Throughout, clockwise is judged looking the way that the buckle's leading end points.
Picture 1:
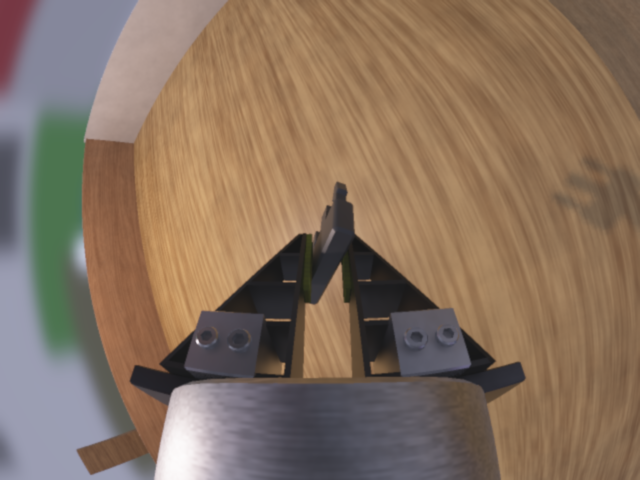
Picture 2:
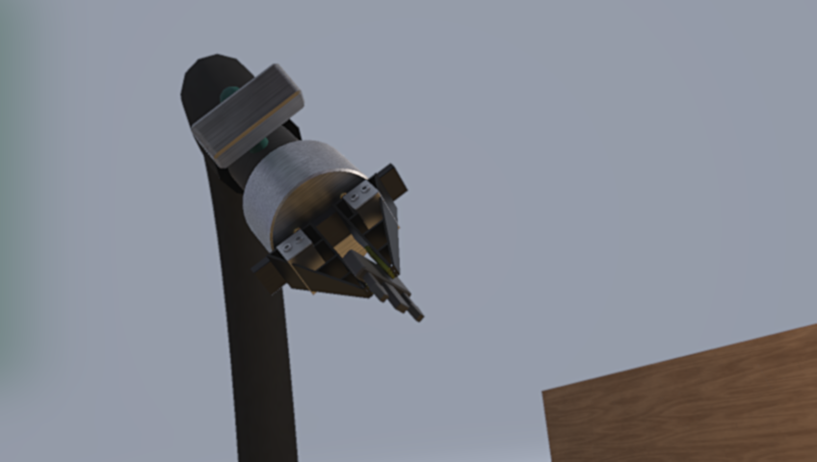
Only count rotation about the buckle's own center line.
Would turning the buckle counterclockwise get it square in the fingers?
Yes
